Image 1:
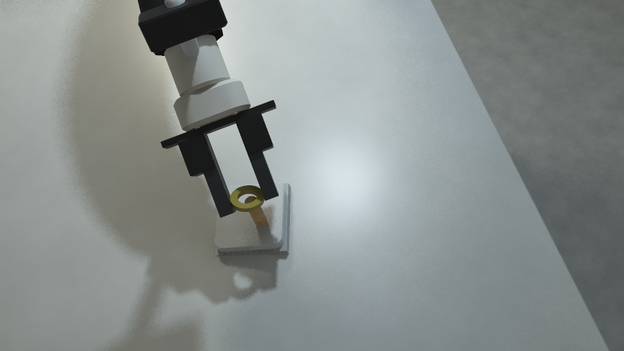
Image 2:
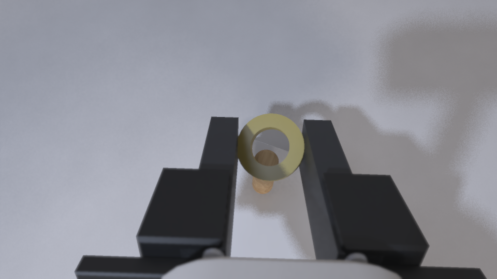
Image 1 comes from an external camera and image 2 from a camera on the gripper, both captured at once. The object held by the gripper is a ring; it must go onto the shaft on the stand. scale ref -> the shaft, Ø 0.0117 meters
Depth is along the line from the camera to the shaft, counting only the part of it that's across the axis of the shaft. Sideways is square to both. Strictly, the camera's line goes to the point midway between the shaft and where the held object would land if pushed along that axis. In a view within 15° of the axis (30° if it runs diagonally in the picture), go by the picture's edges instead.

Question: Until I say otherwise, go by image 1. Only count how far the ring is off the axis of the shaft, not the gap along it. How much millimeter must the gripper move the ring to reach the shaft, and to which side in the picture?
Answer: 2.1 mm to the right
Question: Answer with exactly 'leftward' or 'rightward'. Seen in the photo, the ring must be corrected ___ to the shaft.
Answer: rightward
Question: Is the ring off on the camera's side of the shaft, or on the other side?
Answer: the camera's side
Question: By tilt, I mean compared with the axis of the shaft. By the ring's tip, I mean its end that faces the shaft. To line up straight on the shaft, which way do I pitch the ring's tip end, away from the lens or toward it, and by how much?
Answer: Away from the lens, 12.0°
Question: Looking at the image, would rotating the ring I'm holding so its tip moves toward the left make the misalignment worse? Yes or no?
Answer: Yes
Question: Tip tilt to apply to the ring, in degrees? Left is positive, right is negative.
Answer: -13.5°
